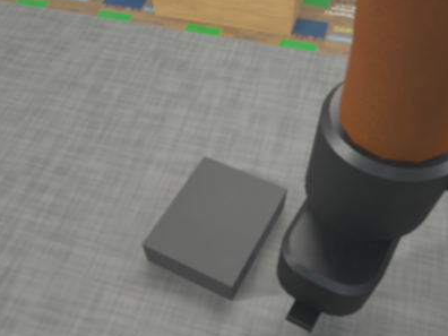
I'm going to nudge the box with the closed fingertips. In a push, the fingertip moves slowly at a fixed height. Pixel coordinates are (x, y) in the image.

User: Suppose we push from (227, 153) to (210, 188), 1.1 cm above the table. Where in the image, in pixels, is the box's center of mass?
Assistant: (217, 224)

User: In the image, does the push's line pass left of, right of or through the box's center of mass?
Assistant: Left of it

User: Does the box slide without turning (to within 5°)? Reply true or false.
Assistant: false
